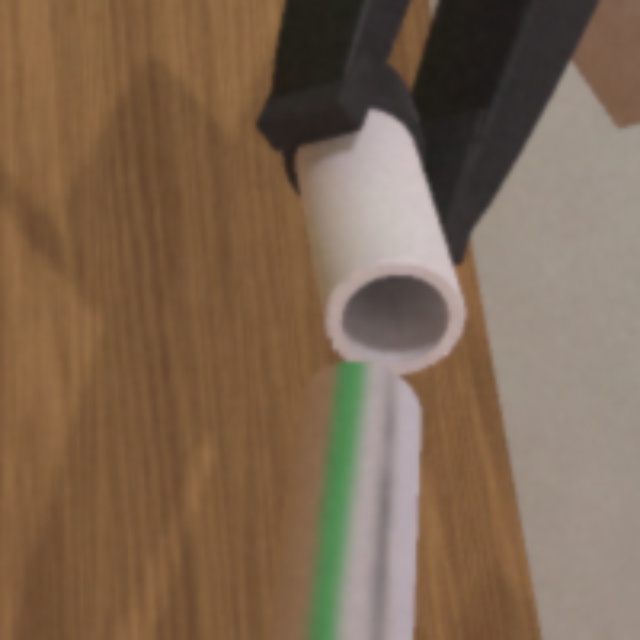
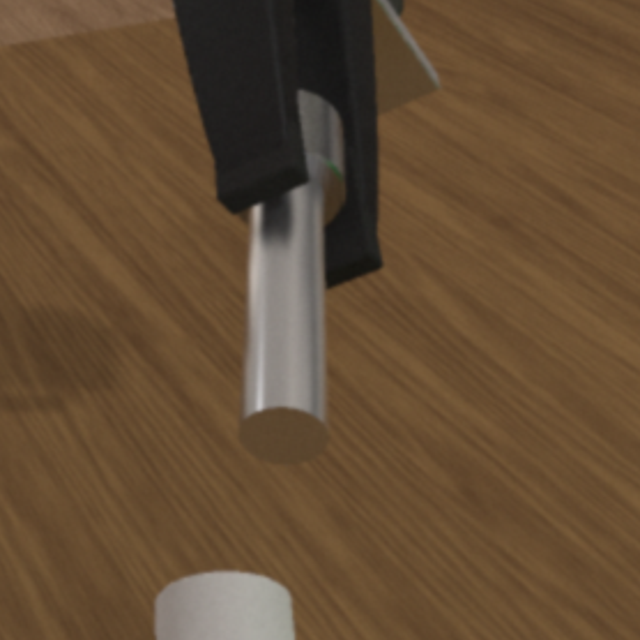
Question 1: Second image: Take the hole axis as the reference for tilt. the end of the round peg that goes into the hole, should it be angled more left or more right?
right
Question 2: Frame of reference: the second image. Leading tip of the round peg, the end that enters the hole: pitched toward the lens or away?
Toward the lens
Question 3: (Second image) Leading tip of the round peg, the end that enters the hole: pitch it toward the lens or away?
Away
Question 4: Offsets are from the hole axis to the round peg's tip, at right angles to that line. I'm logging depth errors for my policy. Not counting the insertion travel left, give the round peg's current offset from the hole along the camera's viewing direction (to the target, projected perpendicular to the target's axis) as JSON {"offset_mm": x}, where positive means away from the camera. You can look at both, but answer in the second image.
{"offset_mm": 3.2}
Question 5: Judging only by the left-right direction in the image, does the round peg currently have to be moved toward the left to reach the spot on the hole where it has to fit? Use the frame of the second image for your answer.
Yes
